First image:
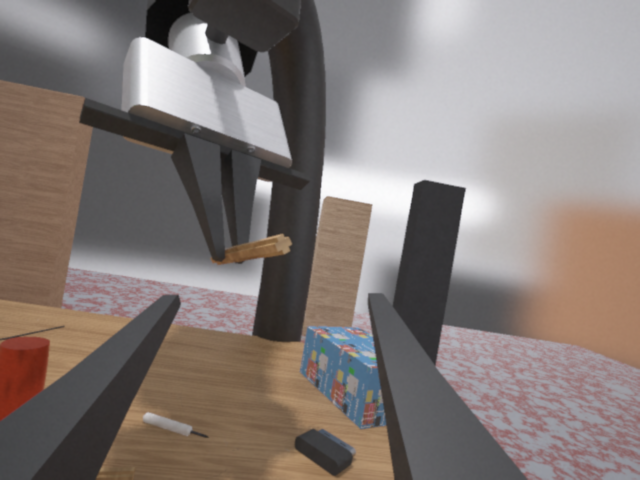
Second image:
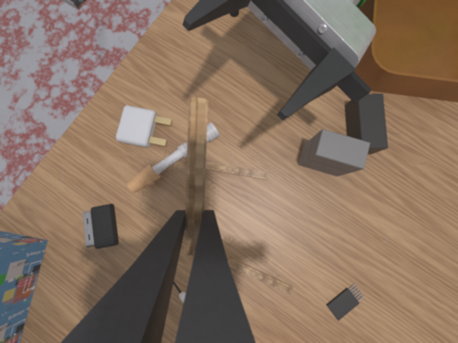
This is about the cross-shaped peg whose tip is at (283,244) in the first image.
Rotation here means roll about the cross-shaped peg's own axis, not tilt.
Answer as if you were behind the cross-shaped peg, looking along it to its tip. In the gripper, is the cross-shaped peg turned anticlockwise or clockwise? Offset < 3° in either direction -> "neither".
Clockwise
